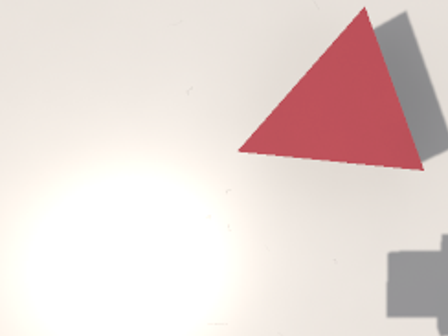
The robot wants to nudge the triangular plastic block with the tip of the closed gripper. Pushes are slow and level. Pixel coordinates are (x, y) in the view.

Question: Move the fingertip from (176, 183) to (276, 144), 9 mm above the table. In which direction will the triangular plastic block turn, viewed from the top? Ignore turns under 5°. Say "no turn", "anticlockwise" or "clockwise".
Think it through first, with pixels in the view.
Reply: In the view, it goes mostly right.
The center of mass is at (341, 116).
The push's line passes through the center of mass.
Pushing right, through the center of mass, slides it with almost no turn.
Answer: no turn
